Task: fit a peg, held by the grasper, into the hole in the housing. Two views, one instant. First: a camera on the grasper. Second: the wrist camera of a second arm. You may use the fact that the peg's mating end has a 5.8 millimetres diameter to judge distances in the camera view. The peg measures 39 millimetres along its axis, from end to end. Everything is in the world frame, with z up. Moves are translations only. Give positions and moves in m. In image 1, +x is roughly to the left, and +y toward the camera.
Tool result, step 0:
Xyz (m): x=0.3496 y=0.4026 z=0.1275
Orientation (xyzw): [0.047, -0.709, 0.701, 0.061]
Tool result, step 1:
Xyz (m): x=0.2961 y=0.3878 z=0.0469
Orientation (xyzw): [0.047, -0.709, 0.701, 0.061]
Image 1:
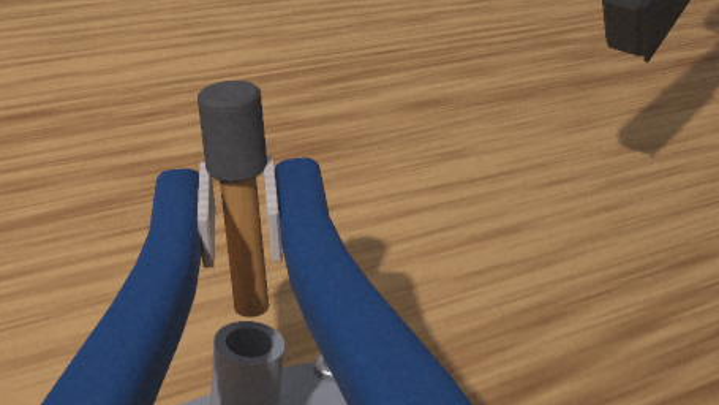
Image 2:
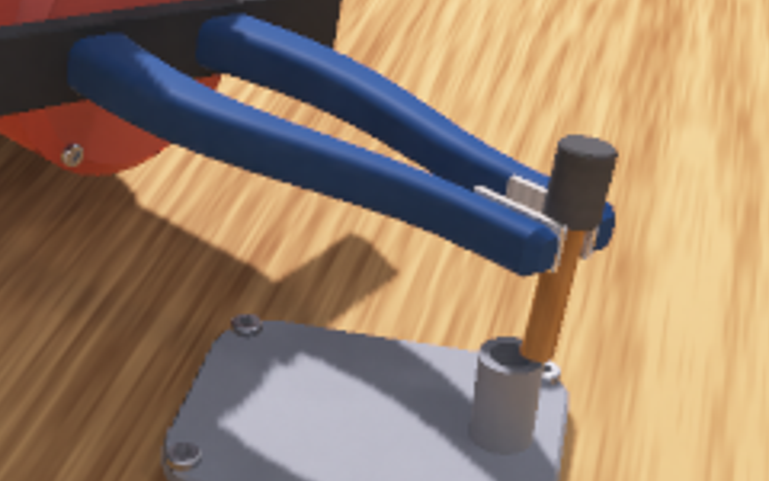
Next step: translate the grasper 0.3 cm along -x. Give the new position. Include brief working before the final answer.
Now at x=0.2961 y=0.3878 z=0.0469
Move by x=-0.0030 y=0.0000 z=0.0000
x: 0.2961 - 0.0030 = 0.2931
y: 0.3878 + 0.0000 = 0.3878
z: 0.0469 + 0.0000 = 0.0469
Answer: x=0.2931 y=0.3878 z=0.0469
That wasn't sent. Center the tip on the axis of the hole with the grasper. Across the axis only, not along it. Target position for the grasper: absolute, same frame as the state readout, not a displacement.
x=0.2965 y=0.3931 z=0.0469
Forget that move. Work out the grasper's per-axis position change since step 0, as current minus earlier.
x=-0.0535 y=-0.0148 z=-0.0806
